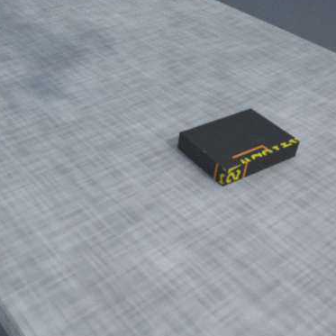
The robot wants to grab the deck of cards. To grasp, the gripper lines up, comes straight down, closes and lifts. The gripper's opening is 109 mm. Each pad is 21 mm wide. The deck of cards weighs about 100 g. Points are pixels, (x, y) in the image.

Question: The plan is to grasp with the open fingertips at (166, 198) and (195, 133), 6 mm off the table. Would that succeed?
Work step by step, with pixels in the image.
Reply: Way in: a finger hits the deck of cards at (203, 124).
Answer: No.
